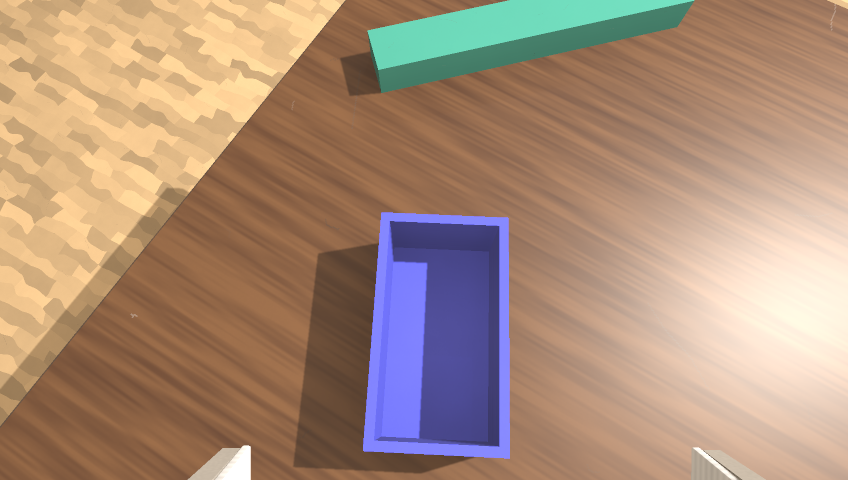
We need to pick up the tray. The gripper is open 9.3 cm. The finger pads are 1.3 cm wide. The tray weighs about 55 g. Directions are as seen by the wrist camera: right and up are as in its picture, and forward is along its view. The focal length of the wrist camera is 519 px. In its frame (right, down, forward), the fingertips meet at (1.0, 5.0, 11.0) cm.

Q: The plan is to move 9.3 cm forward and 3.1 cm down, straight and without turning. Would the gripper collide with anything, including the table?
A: No.

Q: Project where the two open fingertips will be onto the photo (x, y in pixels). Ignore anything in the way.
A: (329, 447) and (568, 448)

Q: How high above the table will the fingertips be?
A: 3.8 cm
